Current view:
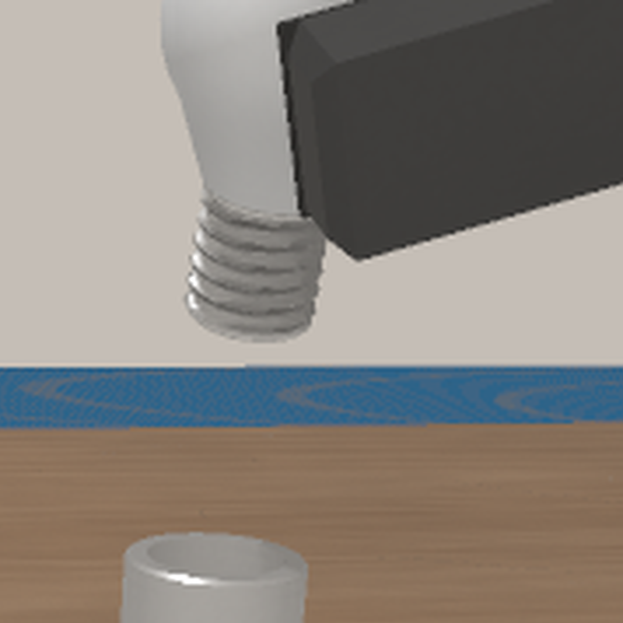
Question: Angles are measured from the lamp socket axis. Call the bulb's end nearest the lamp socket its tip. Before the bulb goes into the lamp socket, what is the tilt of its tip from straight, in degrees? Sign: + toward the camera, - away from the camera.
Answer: -15°
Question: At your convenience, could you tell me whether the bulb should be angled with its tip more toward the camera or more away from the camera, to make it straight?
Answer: Toward
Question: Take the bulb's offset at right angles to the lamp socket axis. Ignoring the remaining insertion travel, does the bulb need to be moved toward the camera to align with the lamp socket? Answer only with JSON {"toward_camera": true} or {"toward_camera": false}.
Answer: {"toward_camera": true}
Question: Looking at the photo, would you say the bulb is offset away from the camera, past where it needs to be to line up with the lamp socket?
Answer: Yes
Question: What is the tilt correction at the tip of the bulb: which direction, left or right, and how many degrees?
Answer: Right, 5°
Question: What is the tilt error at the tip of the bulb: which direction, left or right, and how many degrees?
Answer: Left, 5°
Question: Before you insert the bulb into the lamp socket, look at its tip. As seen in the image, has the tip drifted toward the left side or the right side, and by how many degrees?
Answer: The left side, 5 degrees
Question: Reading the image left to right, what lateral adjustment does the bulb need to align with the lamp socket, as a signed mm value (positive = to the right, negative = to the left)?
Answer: -1.1 mm
